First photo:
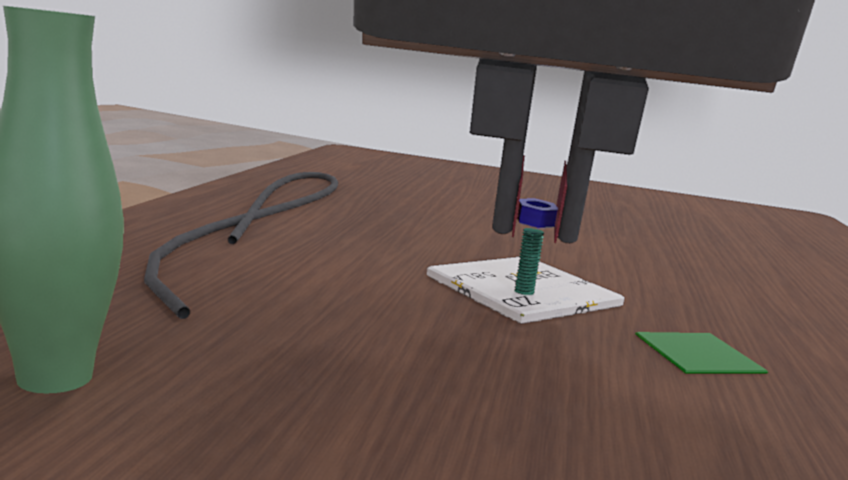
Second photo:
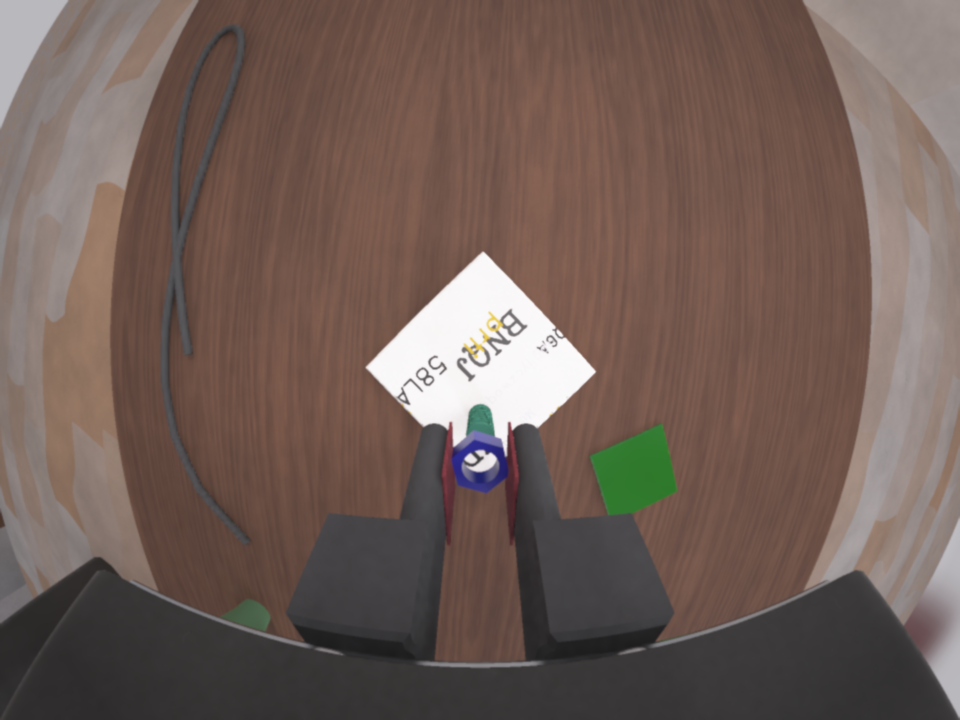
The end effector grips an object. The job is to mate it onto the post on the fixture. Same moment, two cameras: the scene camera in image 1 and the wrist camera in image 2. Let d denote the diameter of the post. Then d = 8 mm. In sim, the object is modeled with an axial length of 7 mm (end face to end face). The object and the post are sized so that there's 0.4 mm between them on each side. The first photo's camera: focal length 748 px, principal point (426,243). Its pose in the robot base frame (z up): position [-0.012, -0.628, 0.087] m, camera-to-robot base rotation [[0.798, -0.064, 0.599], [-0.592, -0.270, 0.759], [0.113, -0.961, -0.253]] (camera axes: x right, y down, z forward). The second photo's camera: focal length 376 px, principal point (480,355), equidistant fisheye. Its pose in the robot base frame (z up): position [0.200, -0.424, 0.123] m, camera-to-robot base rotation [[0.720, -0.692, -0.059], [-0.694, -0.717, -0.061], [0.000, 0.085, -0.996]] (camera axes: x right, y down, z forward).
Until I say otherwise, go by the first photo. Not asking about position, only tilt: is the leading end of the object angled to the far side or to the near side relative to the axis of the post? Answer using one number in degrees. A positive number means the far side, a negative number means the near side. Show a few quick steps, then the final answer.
If it were straight, the object would be seen about 78° from end-on
It's seen about 75° from end-on
Its tail end leans 78 - 75 = 3° to the near side, so its leading end points to the far side
=> 3
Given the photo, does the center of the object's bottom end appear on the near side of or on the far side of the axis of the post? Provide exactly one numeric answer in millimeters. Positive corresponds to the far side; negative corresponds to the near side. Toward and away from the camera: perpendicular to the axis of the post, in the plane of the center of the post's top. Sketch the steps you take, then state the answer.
The first photo: leading end at (534,222), post at (533,230)
The second photo: leading end at (479,456), post at (480,436)
Let g be the gap along the axis, d the offset away from the first photo's camera, and s the offset to the right in the first photo
s ≈ 0.0 mm
In the first photo it looks 2.8 mm out along the axis: 0.98 g + 0.22 d = 2.8
In the second photo it looks 5.1 mm out along the axis: 0.3 g - 0.95 d + 0.04 s = 5.1
Solving: g = 3.8 mm, d = -4.2 mm
=> -4.2
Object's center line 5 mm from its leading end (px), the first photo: (537,209)
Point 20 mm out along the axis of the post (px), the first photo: (542,175)
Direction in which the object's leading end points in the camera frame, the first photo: [-0.14, 0.94, 0.31]
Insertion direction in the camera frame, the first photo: [-0.11, 0.96, 0.25]
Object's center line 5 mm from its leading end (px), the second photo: (480,464)
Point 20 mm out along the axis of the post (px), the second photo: (480,464)
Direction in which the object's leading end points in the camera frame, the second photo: [-0.04, -0.14, 0.99]
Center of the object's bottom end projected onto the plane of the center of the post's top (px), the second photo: (479,451)
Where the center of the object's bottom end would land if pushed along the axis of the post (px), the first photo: (533,233)
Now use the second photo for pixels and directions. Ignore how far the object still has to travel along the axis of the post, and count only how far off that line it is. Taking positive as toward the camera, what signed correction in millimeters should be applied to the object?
+4.1 mm
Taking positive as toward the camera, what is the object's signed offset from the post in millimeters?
-4.1 mm
